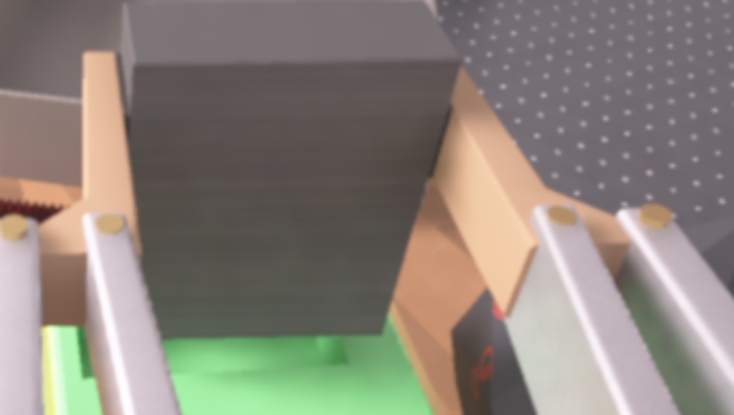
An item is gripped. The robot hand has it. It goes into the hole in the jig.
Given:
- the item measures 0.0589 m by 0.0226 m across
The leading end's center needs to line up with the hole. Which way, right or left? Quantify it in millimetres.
Left, 7.0 mm
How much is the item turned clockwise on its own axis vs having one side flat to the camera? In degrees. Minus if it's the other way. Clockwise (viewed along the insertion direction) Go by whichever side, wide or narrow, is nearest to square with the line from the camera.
-16
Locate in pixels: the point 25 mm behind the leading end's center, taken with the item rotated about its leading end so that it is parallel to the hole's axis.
[255, 221]
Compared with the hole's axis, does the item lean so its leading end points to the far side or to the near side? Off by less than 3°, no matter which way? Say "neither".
neither
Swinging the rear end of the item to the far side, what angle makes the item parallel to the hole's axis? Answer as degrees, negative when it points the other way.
0
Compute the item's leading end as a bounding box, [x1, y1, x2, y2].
[113, 269, 378, 340]
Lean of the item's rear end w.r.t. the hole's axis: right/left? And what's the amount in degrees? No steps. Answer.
0°
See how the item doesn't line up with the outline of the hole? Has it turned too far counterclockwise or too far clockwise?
clockwise
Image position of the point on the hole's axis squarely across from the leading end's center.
[209, 310]
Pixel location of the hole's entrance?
[206, 332]
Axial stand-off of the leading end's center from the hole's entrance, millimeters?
7.3 mm
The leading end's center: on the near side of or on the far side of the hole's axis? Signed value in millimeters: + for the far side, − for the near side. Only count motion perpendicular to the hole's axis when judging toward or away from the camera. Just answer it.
3.7
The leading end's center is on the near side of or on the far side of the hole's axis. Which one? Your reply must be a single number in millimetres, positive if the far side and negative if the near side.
3.7
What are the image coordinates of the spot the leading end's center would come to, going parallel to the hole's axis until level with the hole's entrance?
[238, 325]
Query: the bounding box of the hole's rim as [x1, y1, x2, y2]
[72, 288, 349, 379]
